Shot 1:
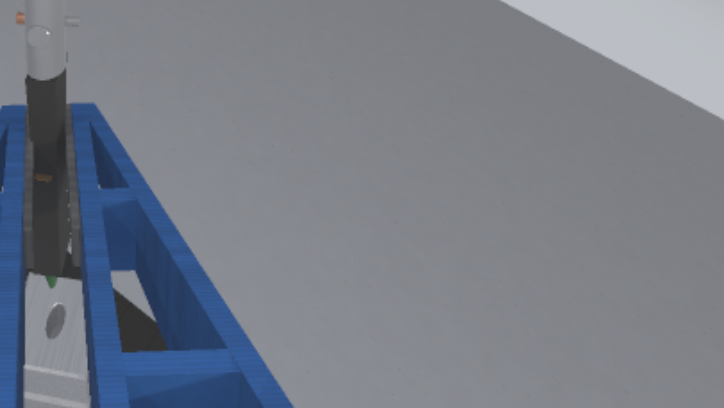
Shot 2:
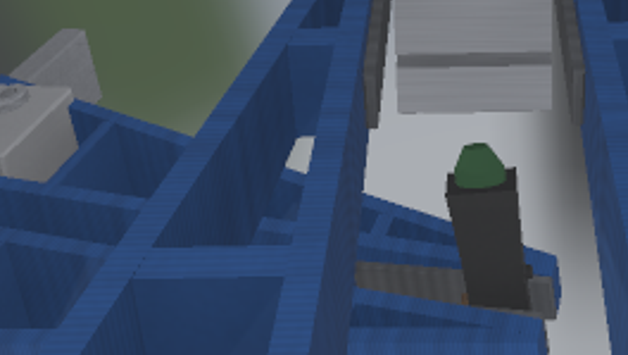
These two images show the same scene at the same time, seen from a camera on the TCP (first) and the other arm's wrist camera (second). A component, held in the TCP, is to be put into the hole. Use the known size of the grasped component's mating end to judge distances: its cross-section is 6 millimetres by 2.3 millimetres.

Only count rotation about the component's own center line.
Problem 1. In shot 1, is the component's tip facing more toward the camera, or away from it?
away
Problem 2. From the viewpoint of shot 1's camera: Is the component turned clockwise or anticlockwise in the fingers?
clockwise
